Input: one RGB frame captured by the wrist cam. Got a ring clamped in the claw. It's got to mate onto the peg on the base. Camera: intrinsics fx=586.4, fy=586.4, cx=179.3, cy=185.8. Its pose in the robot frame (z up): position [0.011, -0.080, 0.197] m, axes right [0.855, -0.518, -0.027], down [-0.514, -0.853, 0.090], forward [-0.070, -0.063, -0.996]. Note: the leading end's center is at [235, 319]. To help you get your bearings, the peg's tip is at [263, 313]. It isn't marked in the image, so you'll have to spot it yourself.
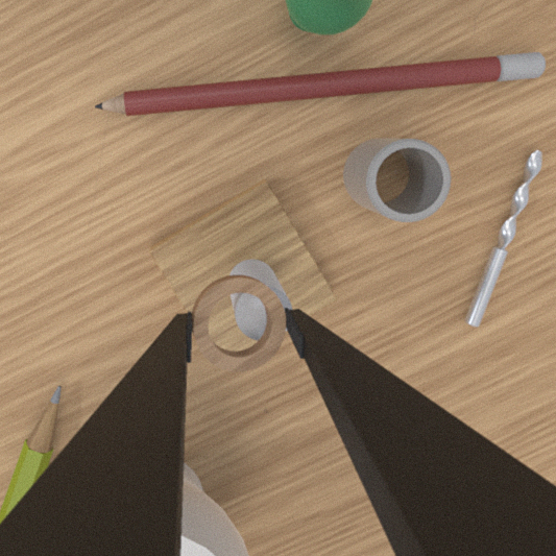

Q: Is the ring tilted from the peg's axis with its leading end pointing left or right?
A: left
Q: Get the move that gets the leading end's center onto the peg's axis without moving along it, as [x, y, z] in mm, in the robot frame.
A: [7.2, -2.9, 0.0]
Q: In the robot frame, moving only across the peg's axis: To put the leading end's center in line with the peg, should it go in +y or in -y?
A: -y
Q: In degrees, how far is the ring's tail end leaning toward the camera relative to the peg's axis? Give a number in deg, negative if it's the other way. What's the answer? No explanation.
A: 1
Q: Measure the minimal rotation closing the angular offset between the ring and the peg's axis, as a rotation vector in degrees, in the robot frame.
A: [-1, -9, 0]
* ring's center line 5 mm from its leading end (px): [239, 324]
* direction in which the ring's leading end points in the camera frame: [-0.11, -0.02, 0.99]
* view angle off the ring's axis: 18°
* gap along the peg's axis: 2.0 mm
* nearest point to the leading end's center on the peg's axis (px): [264, 315]
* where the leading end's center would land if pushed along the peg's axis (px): [235, 317]
